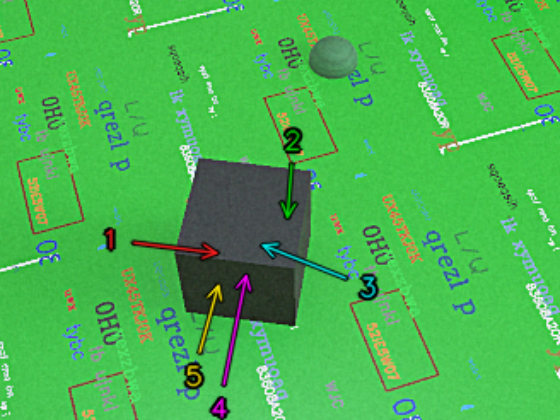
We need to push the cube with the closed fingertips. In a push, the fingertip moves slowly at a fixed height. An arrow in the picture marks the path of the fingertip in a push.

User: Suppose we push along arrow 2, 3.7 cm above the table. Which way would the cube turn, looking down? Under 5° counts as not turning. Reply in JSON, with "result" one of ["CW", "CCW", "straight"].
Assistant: {"result": "CW"}
